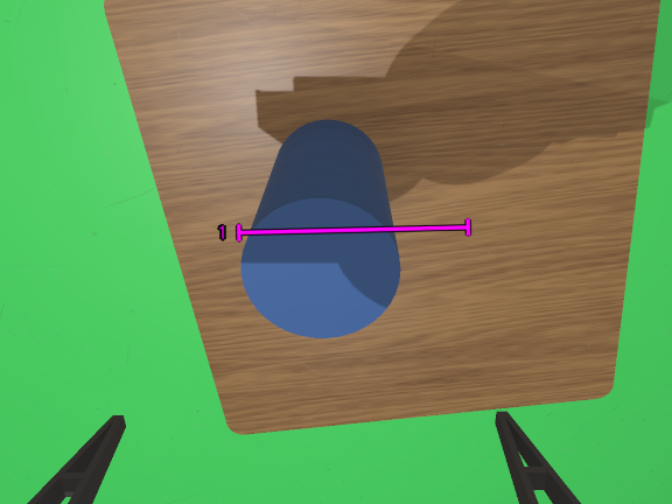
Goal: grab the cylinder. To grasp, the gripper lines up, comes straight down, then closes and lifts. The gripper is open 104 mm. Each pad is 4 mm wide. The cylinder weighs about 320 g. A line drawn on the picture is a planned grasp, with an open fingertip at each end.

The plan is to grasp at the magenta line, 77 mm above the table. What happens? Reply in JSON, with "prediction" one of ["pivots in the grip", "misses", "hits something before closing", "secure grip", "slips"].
{"prediction": "secure grip"}
